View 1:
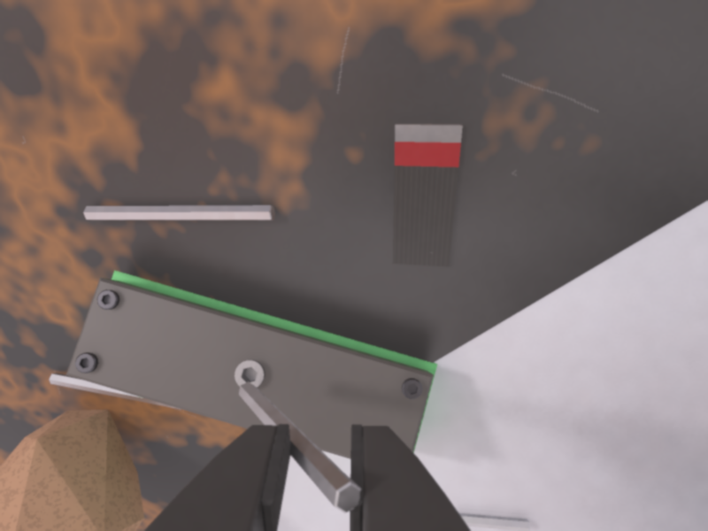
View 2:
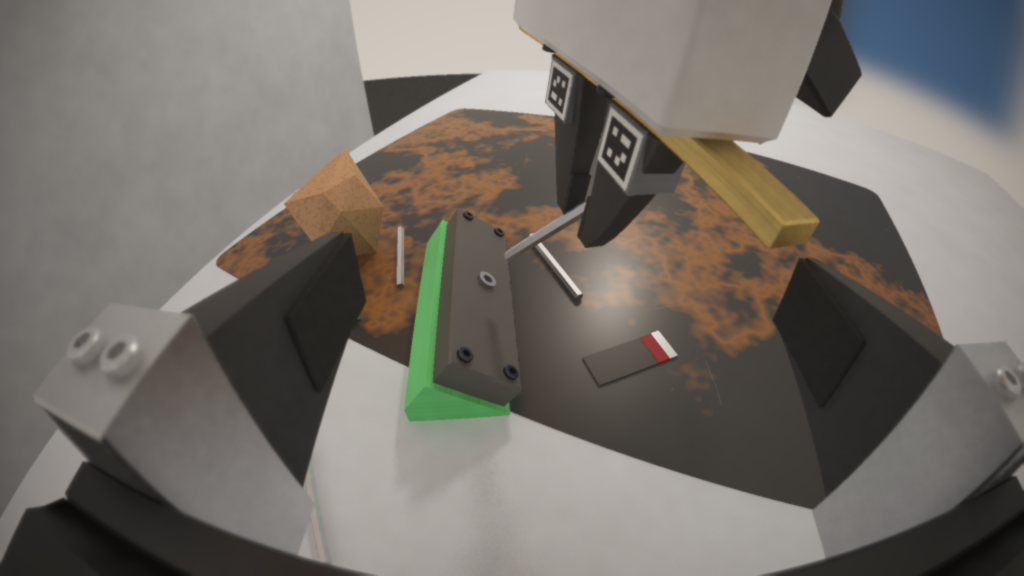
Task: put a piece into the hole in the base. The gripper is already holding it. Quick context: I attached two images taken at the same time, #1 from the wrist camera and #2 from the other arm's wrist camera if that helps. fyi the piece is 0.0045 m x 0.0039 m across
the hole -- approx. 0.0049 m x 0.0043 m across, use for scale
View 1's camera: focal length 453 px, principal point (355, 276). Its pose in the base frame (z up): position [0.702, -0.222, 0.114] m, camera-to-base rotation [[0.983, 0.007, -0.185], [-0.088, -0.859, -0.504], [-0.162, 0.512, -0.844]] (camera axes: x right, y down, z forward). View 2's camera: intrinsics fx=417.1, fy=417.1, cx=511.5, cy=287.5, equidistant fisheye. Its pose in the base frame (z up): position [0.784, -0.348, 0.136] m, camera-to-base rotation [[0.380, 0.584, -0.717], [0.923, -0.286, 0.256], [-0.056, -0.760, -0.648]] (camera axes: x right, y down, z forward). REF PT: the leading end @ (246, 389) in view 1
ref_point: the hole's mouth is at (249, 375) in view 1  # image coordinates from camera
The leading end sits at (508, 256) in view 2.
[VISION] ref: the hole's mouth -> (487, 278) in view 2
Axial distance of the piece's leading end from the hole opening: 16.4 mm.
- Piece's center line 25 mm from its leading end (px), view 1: (276, 421)
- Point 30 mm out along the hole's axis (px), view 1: (219, 390)
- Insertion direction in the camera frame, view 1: [-0.01, 0.10, 1.00]
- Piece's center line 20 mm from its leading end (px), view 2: (537, 238)
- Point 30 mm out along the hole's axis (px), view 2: (528, 228)
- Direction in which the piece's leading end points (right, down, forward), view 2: [-0.54, 0.28, 0.79]
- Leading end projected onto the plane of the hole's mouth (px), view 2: (486, 282)
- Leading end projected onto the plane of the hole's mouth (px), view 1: (259, 381)
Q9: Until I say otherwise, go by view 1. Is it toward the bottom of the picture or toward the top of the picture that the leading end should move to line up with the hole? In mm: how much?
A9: Up, 1.8 mm
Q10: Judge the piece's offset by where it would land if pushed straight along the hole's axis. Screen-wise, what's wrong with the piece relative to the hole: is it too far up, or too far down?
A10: It's too far down on the screen.
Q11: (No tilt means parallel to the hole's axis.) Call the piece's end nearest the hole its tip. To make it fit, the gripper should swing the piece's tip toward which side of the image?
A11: Right
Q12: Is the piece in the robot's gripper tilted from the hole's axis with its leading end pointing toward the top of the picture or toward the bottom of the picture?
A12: Up
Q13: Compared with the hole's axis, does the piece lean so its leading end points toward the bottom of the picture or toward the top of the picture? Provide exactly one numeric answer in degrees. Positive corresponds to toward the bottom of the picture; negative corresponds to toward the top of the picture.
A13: -7
